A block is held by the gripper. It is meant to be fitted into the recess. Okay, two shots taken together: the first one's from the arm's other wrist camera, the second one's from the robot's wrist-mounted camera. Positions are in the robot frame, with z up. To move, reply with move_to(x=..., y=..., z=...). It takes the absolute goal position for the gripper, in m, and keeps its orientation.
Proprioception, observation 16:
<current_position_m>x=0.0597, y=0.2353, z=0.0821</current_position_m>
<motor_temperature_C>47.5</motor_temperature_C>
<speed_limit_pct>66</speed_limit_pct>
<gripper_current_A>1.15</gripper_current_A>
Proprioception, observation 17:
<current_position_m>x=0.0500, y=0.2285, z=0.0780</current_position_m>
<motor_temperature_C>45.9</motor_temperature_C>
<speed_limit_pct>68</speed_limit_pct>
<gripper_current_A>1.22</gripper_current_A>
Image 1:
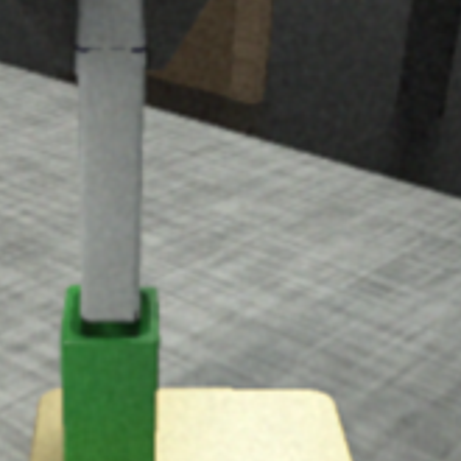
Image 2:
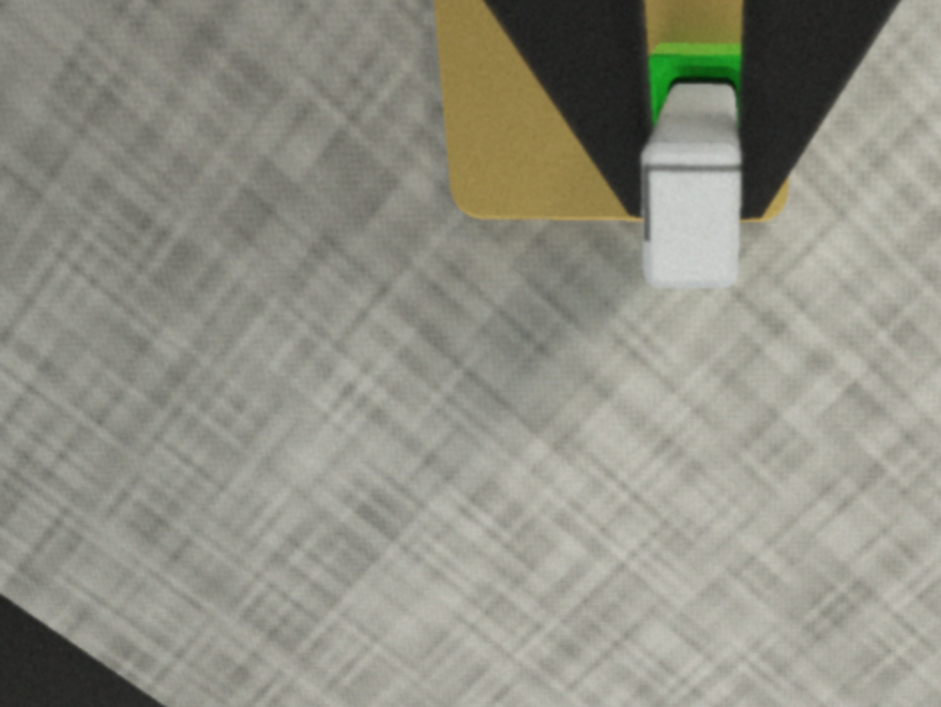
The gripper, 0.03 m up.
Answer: move_to(x=0.0500, y=0.2285, z=0.1080)
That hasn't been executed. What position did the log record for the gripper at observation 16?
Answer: x=0.0597, y=0.2353, z=0.0821
